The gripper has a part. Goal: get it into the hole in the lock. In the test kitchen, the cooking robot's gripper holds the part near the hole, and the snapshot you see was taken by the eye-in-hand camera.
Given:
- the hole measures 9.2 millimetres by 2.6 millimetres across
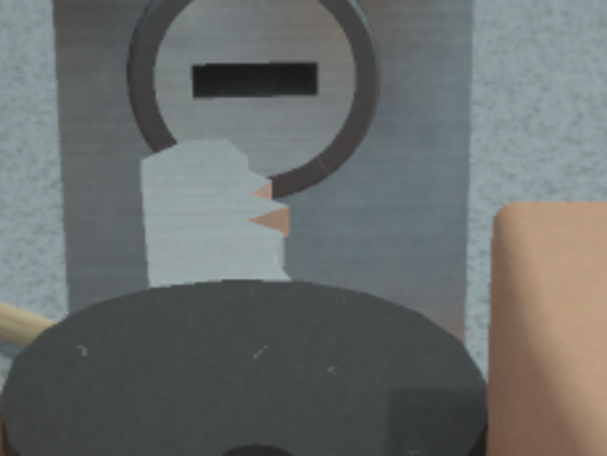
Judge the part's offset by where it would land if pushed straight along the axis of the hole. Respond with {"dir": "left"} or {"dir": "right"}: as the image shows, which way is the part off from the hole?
{"dir": "left"}

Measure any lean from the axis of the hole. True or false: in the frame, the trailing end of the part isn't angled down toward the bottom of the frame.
False

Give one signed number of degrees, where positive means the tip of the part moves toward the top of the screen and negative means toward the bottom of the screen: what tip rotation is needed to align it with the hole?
-8

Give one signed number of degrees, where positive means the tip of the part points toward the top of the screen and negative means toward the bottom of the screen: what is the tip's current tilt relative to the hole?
8
